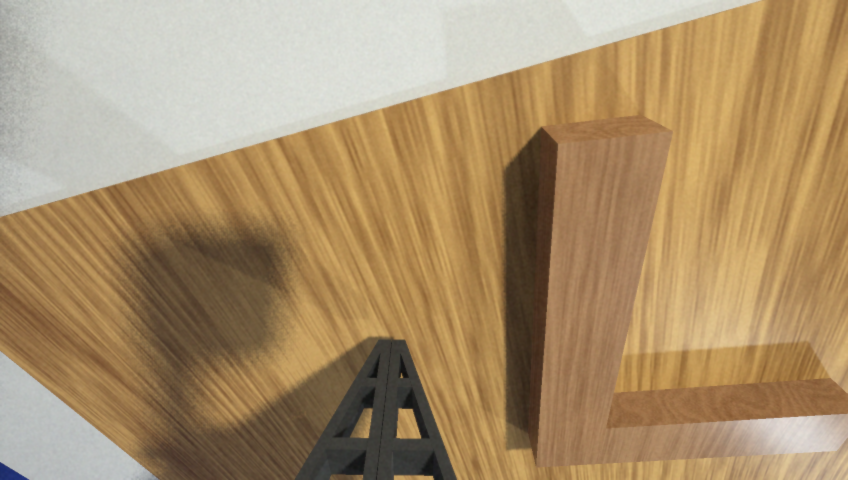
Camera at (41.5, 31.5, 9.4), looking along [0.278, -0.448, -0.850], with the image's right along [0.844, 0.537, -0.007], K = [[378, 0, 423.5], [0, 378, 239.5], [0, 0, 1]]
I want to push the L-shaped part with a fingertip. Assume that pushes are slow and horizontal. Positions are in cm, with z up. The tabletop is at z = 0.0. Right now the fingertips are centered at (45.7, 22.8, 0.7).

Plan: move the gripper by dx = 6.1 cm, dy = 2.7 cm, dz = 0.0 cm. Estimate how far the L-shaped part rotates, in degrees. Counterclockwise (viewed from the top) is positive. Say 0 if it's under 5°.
0

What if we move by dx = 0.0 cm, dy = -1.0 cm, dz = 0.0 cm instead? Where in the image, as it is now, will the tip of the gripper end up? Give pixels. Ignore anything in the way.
(377, 366)

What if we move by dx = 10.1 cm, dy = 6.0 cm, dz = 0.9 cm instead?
(767, 380)

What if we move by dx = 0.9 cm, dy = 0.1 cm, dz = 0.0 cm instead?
(417, 358)
